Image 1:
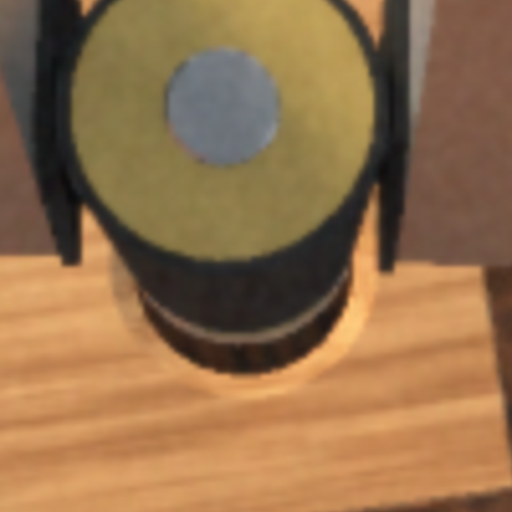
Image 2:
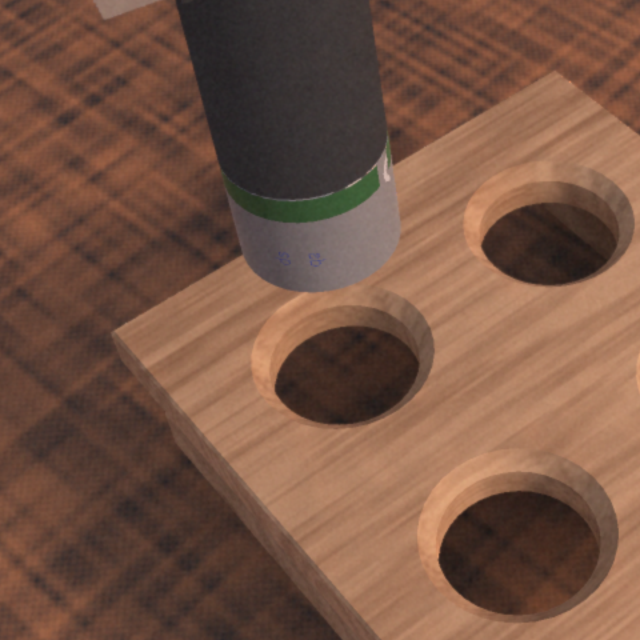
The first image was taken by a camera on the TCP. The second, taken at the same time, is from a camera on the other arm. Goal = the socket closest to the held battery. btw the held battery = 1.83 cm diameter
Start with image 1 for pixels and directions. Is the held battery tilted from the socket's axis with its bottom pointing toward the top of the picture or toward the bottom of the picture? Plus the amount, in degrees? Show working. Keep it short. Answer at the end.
Bottom at [239, 227]
50 mm back along its center line: [227, 144]
If it were straight, that would be at [230, 113]
The difference has a component of 30.8 px toward the bottom of the picture
At about 16.57 px/mm, that's 30.8 / 16.57 = 1.9 mm
Its rear end leans asin(1.9 / 50) = 2° that way, so its bottom points toward the top of the picture
Answer: 2° up
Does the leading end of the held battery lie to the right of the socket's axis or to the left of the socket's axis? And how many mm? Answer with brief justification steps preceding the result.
Bottom at [239, 227], socket at [243, 263]
Gap along the axis ≈ 22.1 mm
Pushed straight in, it lands at [242, 262]
Its miss has a component of 1.2 px to the left
Scale that way ≈ 11.6 px/mm
Offset = 1.2 / 11.6 = 0.1 mm
Answer: 0.1 mm left
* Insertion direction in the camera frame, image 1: [-0.03, 0.05, 1.00]
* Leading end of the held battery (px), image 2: [321, 235]
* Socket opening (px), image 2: [342, 353]
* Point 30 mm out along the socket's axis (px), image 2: [311, 187]
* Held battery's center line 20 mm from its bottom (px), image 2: [294, 100]
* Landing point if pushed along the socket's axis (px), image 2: [343, 353]
